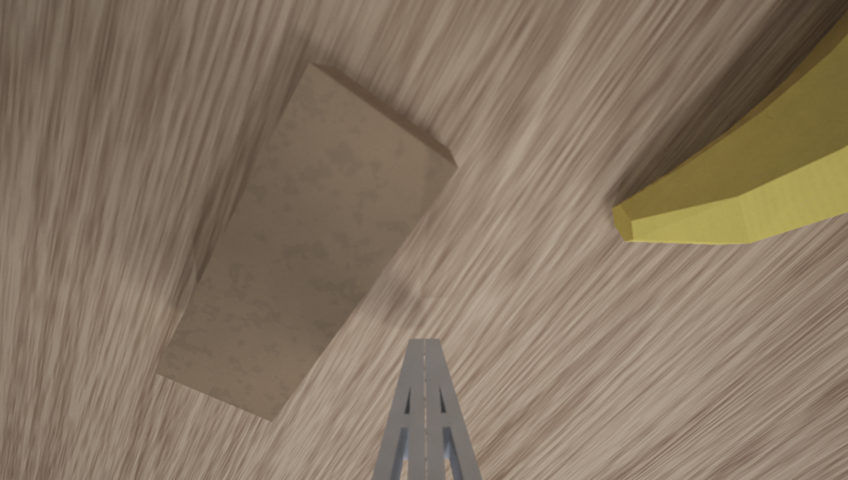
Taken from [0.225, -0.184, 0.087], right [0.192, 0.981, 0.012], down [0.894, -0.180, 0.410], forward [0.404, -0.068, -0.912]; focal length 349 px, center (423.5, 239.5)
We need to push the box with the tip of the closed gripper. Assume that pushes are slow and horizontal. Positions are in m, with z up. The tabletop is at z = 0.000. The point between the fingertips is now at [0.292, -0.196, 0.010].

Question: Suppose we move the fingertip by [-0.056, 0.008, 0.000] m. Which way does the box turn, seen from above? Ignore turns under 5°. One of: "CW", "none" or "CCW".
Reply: CCW

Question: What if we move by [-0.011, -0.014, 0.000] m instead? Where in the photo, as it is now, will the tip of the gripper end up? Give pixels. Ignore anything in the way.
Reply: [365, 326]

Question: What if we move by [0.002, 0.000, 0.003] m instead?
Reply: [425, 360]
